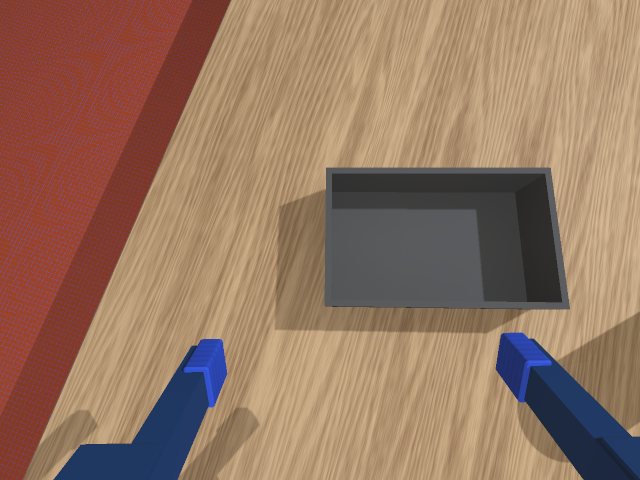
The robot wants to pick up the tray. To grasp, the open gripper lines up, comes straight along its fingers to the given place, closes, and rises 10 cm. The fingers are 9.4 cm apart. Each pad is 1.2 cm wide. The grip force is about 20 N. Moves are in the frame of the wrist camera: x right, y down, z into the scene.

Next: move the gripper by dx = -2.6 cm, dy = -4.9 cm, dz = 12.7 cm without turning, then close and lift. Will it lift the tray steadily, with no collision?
Yes.

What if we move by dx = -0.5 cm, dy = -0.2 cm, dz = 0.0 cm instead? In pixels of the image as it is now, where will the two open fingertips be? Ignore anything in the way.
[212, 349] and [483, 344]

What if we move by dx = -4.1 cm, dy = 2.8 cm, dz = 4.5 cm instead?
[166, 381] and [360, 378]

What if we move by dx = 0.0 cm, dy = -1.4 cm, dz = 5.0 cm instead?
[253, 293] and [443, 289]

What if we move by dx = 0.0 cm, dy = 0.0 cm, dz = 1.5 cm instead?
[235, 343] and [477, 338]
